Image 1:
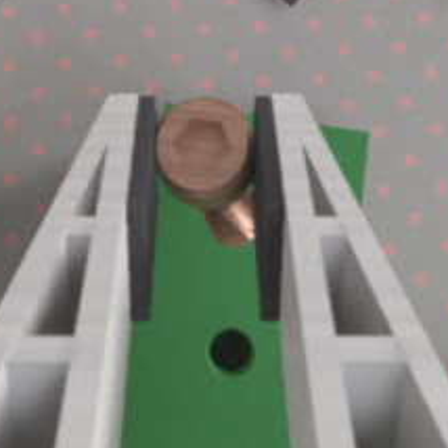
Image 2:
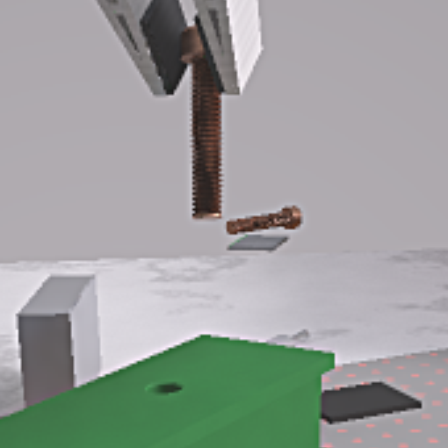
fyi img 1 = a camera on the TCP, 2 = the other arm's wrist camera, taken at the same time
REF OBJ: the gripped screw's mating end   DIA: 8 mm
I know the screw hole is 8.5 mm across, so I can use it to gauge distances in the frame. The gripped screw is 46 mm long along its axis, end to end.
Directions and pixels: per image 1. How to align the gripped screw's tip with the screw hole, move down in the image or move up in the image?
down
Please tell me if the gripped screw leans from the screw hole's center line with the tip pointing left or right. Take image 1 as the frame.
right
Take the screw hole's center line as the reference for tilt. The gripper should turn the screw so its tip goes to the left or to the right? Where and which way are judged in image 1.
So the tip goes to the left.
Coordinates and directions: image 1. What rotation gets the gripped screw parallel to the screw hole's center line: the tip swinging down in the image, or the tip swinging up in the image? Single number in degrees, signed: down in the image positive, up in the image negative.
-15.3
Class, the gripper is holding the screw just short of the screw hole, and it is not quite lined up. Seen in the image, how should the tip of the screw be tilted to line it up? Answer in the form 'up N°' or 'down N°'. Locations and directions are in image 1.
up 15.3°
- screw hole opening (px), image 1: (230, 352)
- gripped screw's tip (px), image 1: (234, 223)
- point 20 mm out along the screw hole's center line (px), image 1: (233, 376)
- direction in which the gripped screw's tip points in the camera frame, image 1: [0.11, 0.44, 0.89]
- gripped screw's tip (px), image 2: (207, 218)
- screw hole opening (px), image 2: (164, 387)
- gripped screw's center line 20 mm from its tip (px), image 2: (206, 136)
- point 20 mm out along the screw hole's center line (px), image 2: (160, 307)
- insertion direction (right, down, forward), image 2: [0.05, 0.92, 0.39]
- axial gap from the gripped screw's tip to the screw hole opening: 36.6 mm
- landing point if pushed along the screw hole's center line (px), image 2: (211, 358)
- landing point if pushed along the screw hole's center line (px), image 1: (228, 210)
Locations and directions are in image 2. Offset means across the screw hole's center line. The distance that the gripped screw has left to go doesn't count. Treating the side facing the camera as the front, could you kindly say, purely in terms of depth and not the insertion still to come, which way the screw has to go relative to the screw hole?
Toward the front
